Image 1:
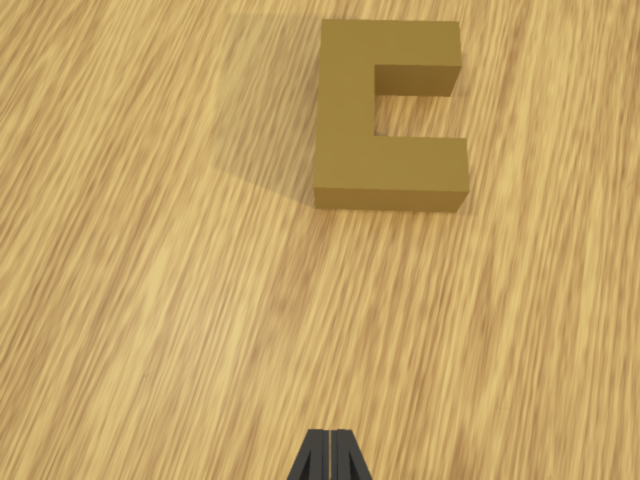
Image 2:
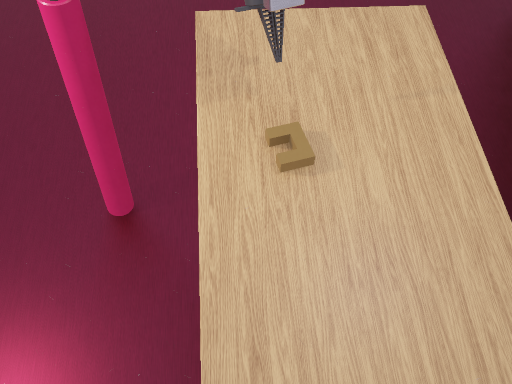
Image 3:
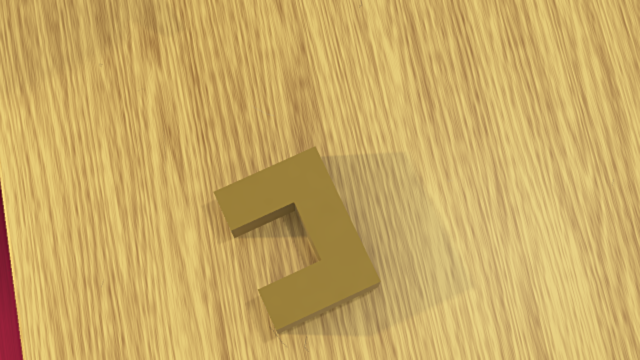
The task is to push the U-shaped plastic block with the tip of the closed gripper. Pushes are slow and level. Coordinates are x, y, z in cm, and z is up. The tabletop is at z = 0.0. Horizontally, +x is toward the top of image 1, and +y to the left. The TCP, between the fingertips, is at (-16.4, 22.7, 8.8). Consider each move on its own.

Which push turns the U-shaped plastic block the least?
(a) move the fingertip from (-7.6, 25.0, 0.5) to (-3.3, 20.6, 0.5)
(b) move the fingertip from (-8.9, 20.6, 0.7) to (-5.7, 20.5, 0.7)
(b)

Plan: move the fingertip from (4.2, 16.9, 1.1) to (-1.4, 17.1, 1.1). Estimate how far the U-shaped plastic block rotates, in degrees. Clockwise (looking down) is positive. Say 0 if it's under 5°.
22

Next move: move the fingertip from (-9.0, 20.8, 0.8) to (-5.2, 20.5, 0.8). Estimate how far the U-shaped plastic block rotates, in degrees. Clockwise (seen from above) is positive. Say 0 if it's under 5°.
0
